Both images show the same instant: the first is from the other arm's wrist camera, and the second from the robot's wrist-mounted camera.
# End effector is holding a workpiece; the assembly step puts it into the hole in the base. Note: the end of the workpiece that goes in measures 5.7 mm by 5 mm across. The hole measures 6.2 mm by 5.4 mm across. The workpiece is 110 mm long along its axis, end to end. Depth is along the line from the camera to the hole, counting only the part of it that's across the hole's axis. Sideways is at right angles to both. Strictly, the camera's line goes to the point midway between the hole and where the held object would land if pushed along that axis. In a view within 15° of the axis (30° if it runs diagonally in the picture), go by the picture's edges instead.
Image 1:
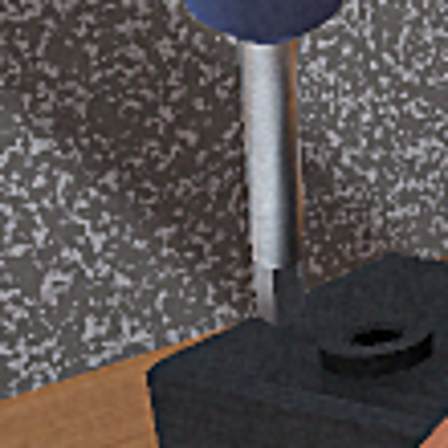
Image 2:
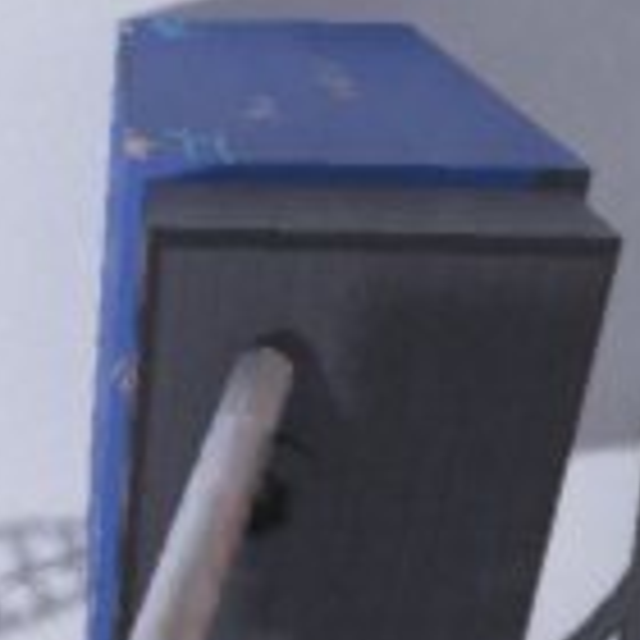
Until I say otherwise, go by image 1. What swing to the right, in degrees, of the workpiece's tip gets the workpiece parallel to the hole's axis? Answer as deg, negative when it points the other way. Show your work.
Tip at (281, 311)
30 mm back along its center line: (271, 118)
If it were straight, that would be at (248, 68)
The difference has a component of 19.2 px to the right
At about 9.56 px/mm, that's 19.2 / 9.56 = 2.0 mm
Its back end leans asin(2.0 / 30) = 4° that way, so its tip points to the left
Final answer: +4
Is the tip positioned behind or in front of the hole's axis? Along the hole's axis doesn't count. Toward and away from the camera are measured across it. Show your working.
Image 1: tip at (281, 311), hole at (375, 333)
Image 2: tip at (265, 371), hole at (259, 508)
Let g be the gap along the axis, d the offset away from image 1's camera, and s the offset to the right in image 1
s ≈ -10.1 mm
In image 1 it looks 4.2 mm out along the axis: 0.93 g + 0.37 d + 0.01 s = 4.2
In image 2 it looks 3.1 mm across the axis (right is positive): 0.89 d + 0.46 s = 3.1
Solving: g = 1.2 mm, d = 8.7 mm
Final answer: Behind
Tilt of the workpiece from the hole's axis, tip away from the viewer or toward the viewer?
Away
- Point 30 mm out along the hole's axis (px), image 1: (345, 86)
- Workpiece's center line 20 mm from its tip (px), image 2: (213, 515)
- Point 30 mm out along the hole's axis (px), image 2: (287, 637)
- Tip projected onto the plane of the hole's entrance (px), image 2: (264, 367)
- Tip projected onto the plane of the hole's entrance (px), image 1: (283, 320)
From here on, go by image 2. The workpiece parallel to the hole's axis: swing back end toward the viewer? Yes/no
Yes
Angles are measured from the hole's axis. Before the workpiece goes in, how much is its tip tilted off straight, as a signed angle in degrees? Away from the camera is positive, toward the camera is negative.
-15°
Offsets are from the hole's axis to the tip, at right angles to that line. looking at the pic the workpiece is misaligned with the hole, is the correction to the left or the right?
to the left
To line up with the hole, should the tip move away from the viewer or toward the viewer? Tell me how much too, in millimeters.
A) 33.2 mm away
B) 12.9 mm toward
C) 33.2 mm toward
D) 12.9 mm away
D
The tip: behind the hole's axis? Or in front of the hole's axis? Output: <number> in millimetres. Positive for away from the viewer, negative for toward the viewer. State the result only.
-12.9
